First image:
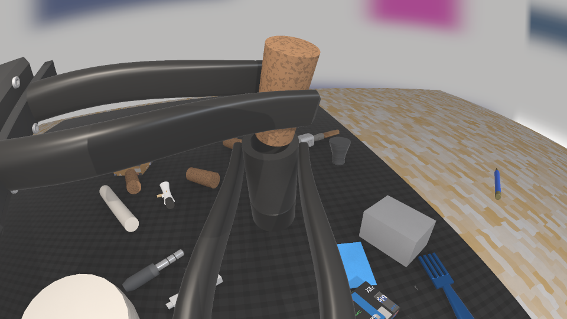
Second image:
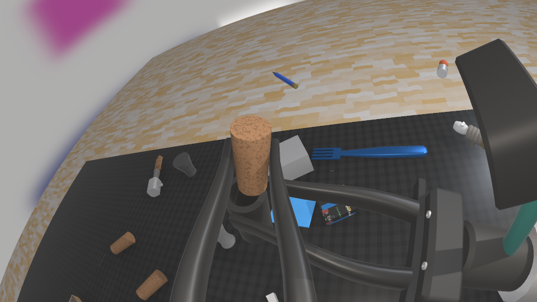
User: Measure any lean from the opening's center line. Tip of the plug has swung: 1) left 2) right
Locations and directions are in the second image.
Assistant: 1
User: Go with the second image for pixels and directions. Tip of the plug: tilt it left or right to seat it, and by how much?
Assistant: Right by 8°
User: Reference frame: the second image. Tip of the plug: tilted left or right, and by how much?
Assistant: Left by 8°
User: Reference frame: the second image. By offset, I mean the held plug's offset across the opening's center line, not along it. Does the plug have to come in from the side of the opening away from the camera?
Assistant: No
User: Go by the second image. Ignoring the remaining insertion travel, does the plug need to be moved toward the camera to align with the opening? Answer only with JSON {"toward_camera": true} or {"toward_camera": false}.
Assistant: {"toward_camera": false}
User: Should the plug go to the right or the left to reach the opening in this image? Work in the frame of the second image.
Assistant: The left
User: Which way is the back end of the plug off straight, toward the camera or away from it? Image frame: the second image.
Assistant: Away from the camera, by 7°.
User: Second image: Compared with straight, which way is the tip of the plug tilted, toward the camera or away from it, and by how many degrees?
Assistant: Toward the camera, 7°
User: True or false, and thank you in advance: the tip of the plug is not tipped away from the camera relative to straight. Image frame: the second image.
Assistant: True
